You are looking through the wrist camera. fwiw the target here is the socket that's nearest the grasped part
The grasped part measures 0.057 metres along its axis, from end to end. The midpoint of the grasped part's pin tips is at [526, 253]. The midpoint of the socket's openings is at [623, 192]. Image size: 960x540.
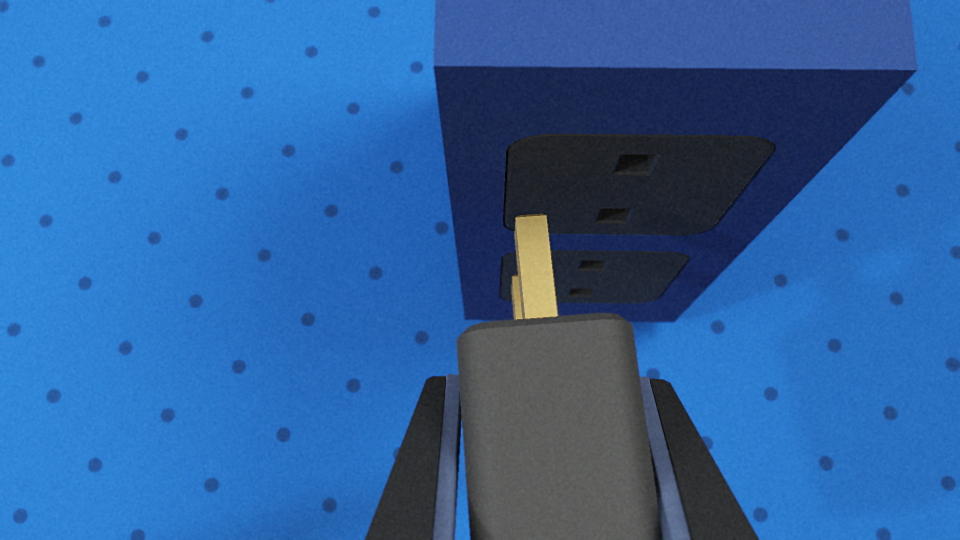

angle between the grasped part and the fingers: 43°
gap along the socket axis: 8.7 mm
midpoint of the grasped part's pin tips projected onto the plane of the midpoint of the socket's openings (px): [526, 195]
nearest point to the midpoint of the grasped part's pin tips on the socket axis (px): [625, 251]
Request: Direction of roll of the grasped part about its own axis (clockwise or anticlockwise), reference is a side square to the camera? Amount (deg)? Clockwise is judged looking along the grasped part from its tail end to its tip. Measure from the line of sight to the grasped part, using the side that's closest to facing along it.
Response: clockwise, 4°
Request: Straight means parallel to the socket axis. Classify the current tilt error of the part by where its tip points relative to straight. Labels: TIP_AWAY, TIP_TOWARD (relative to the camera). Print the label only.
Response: TIP_AWAY
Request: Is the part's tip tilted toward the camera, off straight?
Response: No.
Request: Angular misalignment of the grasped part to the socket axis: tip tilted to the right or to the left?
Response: left
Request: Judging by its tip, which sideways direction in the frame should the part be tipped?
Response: Right
